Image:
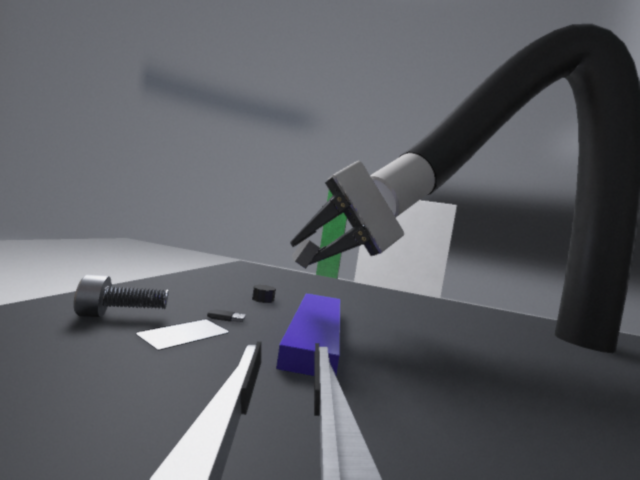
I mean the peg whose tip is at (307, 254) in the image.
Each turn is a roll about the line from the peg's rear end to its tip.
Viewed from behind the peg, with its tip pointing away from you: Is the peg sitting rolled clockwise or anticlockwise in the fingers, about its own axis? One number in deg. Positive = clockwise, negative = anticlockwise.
22
